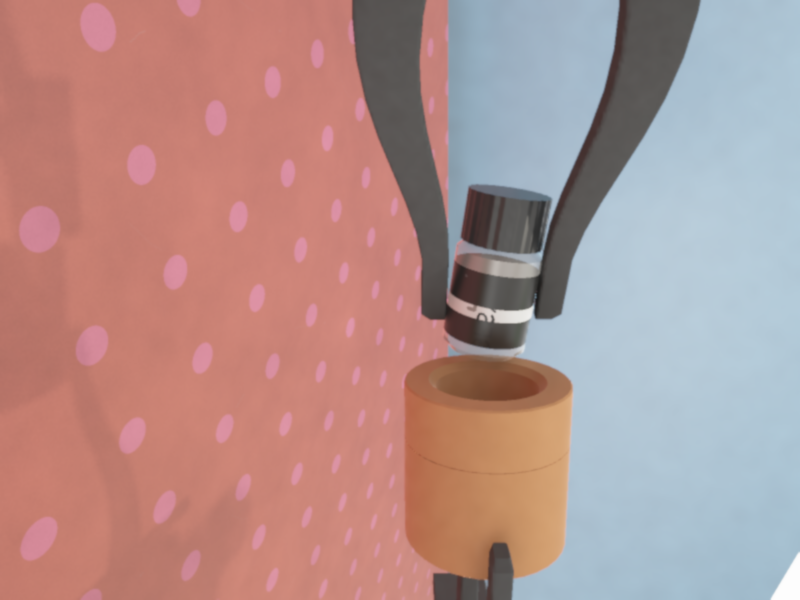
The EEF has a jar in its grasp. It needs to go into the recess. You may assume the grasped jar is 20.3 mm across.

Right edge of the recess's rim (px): (539, 381)
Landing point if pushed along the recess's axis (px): (481, 358)
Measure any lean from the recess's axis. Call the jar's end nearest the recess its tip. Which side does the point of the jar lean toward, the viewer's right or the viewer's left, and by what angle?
The viewer's left, 8°
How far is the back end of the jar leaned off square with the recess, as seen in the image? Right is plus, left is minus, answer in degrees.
8°
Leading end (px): (481, 347)
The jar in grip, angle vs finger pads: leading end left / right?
Left
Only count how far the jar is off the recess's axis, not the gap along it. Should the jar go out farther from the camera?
No
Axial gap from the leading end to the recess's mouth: 3 mm
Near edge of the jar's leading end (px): (480, 360)
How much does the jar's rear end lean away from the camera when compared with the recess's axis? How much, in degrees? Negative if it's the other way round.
-5
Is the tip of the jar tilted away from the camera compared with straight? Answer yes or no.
yes
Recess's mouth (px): (487, 378)
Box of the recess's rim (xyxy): [436, 362, 539, 397]
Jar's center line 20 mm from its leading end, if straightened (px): (483, 268)
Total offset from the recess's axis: 15 mm
